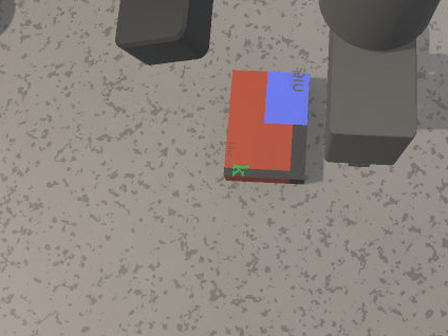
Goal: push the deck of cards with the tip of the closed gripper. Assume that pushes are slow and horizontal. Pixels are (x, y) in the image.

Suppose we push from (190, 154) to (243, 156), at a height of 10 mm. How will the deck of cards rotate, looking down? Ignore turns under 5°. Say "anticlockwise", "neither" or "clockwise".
anticlockwise
